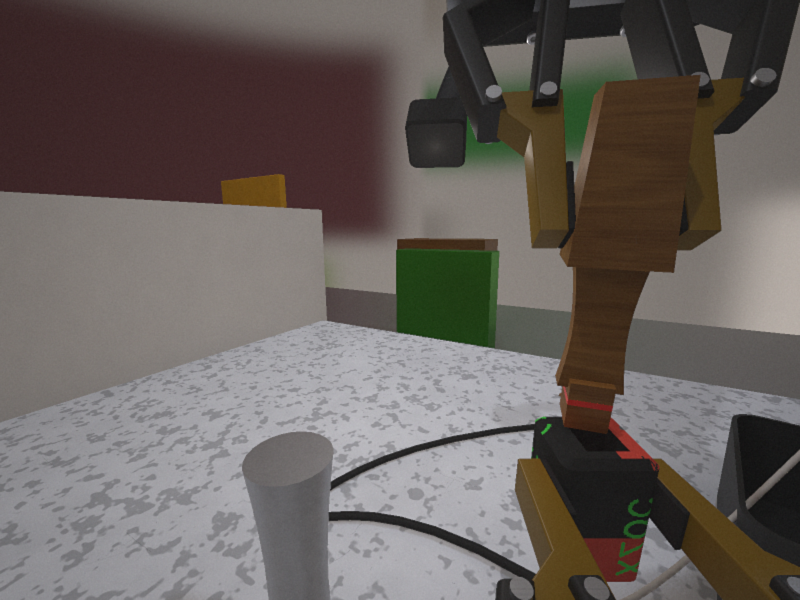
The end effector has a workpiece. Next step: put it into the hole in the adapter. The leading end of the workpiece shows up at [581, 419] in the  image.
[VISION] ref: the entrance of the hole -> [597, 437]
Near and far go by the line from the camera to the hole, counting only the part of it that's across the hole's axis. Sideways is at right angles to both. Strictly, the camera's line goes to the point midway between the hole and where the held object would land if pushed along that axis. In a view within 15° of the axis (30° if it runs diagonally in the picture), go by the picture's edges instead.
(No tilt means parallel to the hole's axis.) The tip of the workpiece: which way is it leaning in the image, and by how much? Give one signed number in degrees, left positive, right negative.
2°
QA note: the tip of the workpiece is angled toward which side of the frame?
Left
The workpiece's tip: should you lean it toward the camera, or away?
toward
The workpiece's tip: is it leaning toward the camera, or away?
away
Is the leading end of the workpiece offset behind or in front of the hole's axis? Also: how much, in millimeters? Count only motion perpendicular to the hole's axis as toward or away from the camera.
3 mm behind
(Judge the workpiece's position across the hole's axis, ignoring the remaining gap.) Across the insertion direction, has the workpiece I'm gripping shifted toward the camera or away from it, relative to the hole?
It has shifted away from the camera.
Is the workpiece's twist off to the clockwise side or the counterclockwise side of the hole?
clockwise
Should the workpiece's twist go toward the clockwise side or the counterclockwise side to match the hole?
counterclockwise
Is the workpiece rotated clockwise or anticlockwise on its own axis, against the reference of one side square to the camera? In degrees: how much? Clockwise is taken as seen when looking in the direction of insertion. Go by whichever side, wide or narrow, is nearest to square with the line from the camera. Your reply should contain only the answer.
14° anticlockwise
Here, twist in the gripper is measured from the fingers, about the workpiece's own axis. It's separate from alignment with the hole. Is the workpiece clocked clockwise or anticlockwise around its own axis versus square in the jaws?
Clockwise
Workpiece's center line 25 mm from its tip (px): [594, 348]
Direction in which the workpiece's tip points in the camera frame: [0.00, 0.95, 0.31]
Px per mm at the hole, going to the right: 3.8
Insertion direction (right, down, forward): [0.00, 0.97, 0.25]
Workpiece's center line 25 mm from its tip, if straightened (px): [592, 346]
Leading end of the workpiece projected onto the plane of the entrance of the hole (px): [580, 426]
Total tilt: 3°
